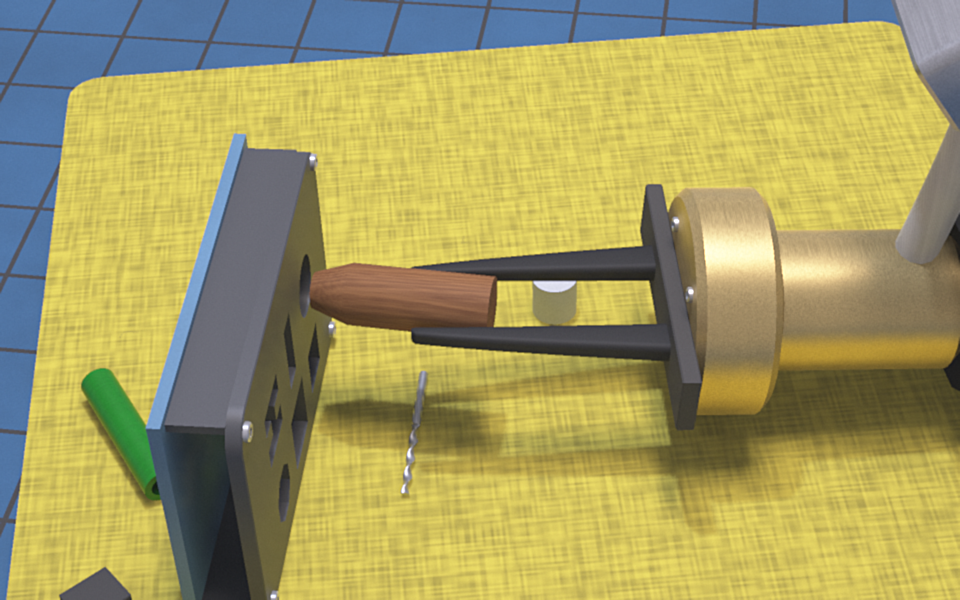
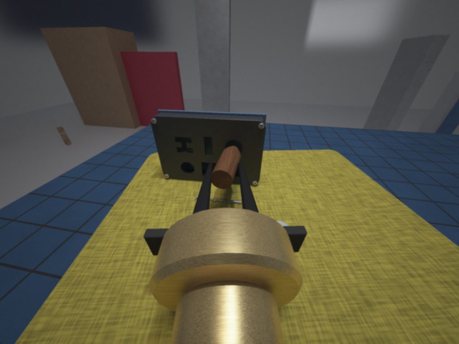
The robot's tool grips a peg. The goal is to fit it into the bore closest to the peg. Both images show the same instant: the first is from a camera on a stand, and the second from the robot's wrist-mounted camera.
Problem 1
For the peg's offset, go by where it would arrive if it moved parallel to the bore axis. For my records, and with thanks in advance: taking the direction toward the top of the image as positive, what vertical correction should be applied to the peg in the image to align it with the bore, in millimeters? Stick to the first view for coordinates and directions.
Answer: +1.3 mm

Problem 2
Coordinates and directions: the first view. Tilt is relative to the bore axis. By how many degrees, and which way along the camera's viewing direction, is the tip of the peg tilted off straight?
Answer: 3° away from the camera

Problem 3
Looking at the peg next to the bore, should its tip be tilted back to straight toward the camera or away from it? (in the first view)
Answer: Its tip should be tilted back toward the camera.

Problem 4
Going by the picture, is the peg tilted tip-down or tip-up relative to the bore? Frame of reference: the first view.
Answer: tip-up

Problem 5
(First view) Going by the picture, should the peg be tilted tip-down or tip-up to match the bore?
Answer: tip-down
